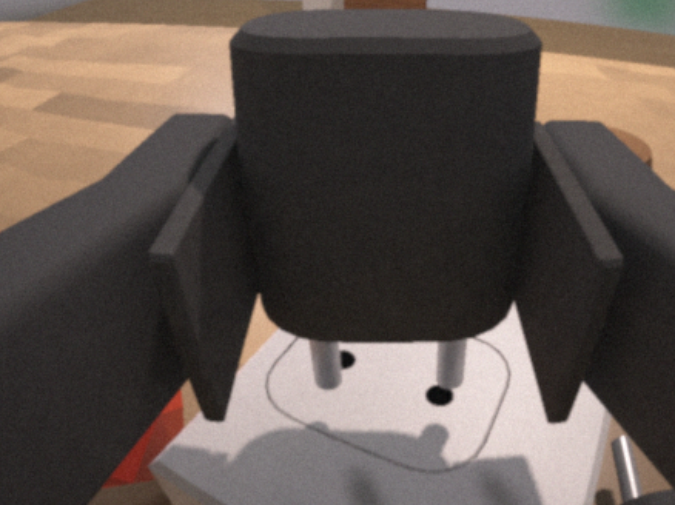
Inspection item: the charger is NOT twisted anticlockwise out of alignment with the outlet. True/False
False

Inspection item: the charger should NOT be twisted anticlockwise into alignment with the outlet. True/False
True

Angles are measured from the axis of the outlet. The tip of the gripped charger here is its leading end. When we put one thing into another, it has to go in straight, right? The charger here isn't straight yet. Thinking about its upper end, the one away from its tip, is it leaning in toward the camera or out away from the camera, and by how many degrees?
Out away from the camera, 4 degrees.

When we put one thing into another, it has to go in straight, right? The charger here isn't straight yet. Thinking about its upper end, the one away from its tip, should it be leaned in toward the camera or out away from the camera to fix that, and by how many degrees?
In toward the camera, 4 degrees.

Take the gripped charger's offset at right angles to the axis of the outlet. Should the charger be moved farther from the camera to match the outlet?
Yes

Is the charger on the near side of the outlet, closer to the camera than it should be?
Yes

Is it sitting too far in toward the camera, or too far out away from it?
Too far in toward the camera
